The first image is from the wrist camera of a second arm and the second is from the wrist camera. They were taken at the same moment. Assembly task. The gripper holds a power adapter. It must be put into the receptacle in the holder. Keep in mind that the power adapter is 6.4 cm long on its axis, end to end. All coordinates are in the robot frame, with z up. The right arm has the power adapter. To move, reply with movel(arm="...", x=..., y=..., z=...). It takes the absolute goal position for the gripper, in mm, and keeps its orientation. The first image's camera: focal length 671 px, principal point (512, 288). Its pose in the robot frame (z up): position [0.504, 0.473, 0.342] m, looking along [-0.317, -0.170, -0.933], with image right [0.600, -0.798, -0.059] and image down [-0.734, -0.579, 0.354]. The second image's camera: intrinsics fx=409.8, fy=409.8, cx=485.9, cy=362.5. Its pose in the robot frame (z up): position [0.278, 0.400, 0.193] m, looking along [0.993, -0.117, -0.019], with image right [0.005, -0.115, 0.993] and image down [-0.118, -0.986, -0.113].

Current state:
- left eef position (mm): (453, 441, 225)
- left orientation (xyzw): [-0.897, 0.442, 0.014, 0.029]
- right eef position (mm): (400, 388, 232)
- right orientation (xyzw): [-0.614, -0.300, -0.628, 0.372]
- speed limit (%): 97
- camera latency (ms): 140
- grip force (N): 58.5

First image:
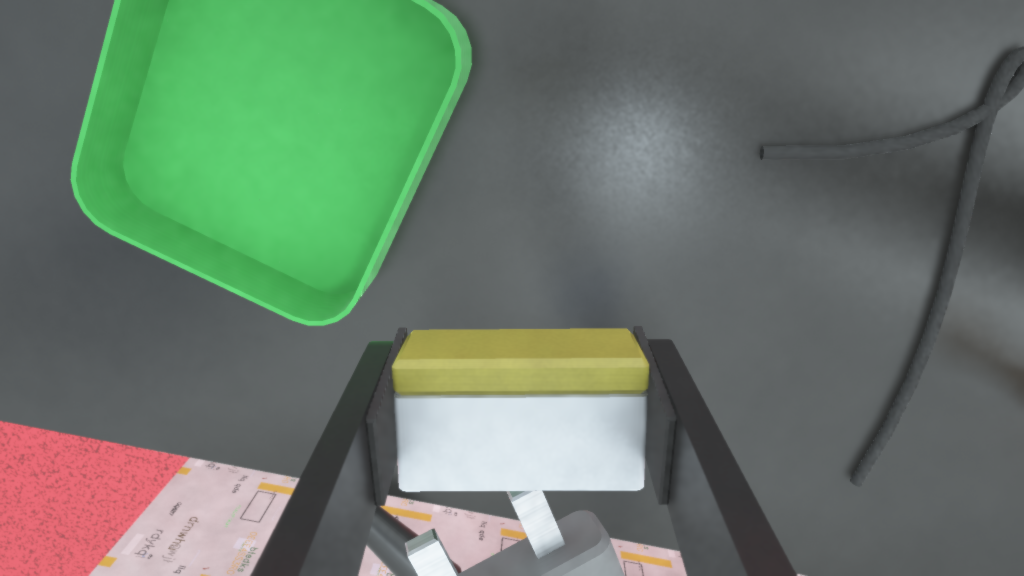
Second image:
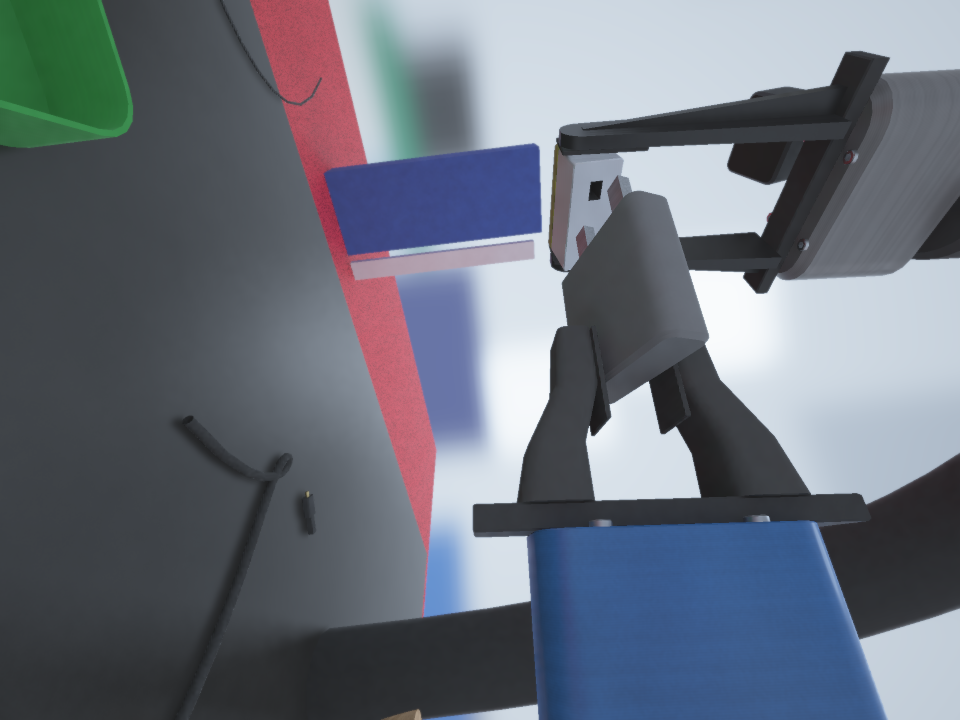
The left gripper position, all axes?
(453, 441, 225)

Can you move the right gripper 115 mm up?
movel(arm="right", x=400, y=388, z=347)

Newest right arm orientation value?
[-0.614, -0.300, -0.628, 0.372]
